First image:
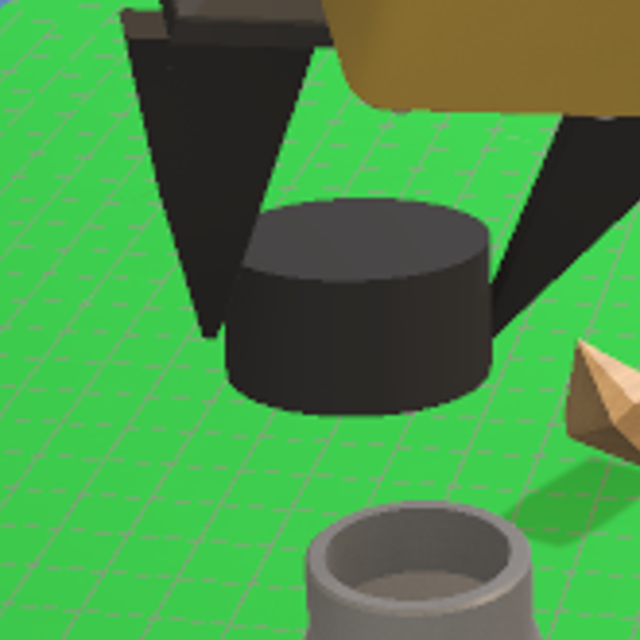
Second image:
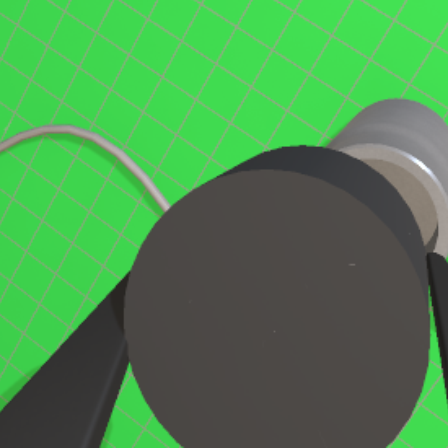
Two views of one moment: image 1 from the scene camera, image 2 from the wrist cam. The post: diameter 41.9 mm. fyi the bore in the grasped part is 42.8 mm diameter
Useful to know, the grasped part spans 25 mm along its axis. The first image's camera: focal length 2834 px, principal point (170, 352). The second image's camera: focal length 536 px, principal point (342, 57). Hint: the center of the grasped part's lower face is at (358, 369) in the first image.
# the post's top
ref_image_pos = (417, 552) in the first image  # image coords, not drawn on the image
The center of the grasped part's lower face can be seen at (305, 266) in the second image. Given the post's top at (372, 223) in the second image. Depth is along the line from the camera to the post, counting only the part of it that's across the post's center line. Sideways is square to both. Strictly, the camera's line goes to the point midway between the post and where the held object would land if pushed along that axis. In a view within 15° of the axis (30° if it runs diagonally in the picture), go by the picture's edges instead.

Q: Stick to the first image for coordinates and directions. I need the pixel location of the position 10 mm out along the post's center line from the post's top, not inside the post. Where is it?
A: (415, 505)
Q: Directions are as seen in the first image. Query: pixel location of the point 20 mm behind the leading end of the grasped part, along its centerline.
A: (355, 263)
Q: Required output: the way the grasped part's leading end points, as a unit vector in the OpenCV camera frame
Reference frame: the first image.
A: [0.05, 0.94, 0.34]
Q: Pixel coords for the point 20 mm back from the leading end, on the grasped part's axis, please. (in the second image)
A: (278, 312)
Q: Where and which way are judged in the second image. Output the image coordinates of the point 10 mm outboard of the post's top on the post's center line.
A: (366, 238)
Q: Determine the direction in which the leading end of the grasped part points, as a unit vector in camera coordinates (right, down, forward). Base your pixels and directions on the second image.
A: [0.14, 0.01, 0.99]
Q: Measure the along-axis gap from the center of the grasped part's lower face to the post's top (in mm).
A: 37 mm
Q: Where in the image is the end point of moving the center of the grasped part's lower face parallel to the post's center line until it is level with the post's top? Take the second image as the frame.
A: (342, 202)
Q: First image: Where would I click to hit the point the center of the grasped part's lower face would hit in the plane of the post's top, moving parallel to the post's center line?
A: (368, 548)
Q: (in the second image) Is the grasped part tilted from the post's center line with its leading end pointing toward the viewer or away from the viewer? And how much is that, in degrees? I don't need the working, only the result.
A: Away, 6 degrees
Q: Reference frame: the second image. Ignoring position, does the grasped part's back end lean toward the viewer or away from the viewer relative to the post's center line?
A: Toward
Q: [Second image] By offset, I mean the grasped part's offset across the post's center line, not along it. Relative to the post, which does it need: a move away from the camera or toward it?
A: away
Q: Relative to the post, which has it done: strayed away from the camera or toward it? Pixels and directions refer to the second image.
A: toward
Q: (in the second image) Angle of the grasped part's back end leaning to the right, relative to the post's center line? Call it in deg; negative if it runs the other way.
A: +1
